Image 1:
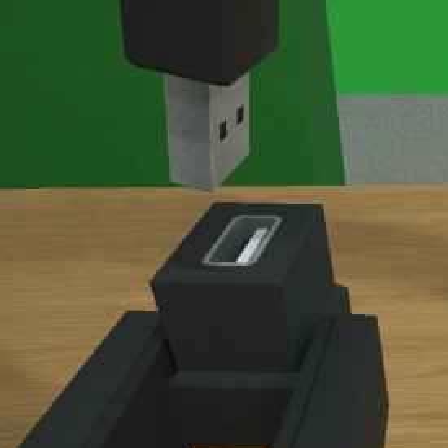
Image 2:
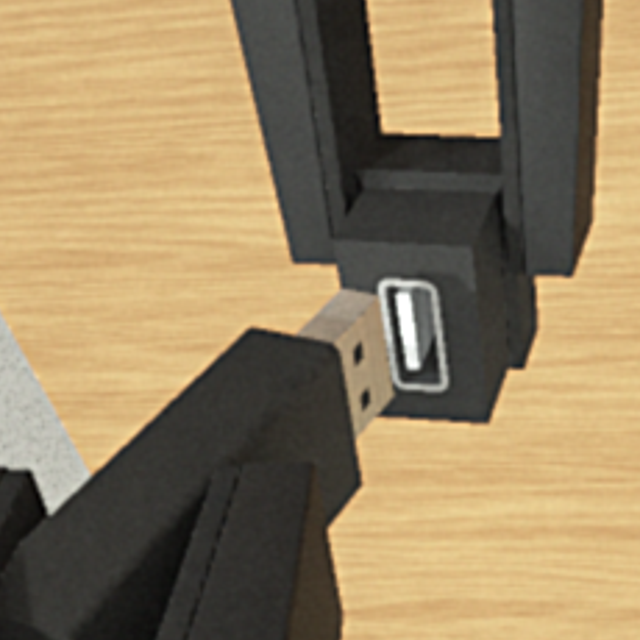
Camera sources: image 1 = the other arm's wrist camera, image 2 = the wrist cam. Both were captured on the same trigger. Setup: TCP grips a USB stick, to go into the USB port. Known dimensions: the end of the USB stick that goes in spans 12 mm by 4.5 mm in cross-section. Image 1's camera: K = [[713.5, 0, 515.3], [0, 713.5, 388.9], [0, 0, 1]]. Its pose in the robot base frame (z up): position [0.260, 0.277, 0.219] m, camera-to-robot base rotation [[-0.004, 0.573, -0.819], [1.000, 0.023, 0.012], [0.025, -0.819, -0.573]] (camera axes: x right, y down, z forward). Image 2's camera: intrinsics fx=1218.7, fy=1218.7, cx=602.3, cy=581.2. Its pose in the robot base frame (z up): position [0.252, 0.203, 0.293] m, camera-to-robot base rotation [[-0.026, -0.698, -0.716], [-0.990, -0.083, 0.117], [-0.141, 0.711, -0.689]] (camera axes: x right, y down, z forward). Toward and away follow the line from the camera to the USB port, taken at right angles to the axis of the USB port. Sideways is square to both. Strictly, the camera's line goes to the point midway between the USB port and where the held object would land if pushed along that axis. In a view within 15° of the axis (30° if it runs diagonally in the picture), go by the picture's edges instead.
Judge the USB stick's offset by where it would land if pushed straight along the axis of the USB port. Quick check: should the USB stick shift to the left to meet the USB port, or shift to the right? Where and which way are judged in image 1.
It should shift to the right.
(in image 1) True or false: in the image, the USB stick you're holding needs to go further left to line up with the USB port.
False
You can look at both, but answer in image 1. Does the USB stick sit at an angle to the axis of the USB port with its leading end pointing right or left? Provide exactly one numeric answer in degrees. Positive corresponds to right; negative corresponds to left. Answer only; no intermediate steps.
-11
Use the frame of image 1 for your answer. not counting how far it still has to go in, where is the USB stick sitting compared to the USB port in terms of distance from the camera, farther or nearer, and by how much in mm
nearer, 6.3 mm
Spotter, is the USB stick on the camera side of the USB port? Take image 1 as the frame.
Yes
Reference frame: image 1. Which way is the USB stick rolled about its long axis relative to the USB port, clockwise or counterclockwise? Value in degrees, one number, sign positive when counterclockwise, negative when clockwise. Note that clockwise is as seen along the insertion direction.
-1
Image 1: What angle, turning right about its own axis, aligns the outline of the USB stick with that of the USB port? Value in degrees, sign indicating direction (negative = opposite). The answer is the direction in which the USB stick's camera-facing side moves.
1
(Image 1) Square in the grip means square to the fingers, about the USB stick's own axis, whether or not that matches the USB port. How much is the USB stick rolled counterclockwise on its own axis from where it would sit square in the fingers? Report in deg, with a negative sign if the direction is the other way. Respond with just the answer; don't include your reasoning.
0
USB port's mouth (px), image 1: (244, 239)
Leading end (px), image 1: (212, 168)
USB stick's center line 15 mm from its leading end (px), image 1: (207, 25)
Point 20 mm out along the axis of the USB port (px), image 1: (205, 76)
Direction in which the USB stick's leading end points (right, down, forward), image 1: [-0.22, 0.77, 0.60]
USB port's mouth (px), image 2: (414, 337)
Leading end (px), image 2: (368, 343)
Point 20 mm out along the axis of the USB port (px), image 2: (365, 440)
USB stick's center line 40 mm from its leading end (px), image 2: (134, 599)
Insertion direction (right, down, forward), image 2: [0.14, -0.67, 0.73]
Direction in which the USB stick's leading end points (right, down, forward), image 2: [0.34, -0.65, 0.68]
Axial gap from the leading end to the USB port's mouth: 11.9 mm
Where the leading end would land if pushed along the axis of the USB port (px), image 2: (398, 285)
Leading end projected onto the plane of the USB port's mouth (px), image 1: (236, 263)
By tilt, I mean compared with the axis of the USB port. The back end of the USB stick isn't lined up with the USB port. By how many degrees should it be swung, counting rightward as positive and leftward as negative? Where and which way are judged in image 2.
+10°
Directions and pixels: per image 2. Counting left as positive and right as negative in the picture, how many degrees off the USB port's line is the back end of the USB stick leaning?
10°
